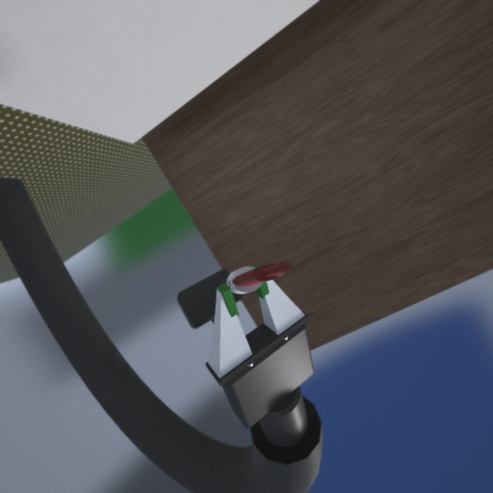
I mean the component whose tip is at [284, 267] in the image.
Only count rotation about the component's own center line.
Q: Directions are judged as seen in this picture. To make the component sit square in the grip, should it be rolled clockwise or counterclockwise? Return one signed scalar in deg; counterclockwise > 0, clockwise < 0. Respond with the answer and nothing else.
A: 18
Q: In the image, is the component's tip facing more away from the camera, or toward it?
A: Toward
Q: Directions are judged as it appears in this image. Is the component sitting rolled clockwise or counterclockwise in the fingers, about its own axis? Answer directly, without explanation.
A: Clockwise
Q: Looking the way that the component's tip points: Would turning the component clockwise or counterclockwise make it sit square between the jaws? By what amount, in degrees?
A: 18 degrees clockwise
